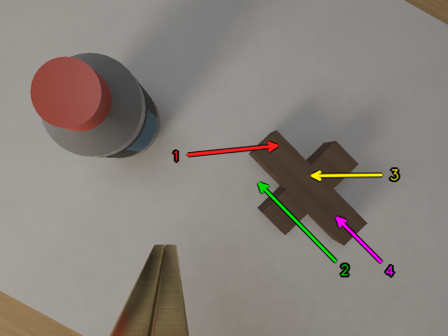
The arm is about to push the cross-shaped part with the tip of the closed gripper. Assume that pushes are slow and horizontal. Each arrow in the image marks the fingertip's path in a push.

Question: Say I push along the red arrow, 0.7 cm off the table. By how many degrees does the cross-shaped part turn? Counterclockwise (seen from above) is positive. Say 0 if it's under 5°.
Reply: -21
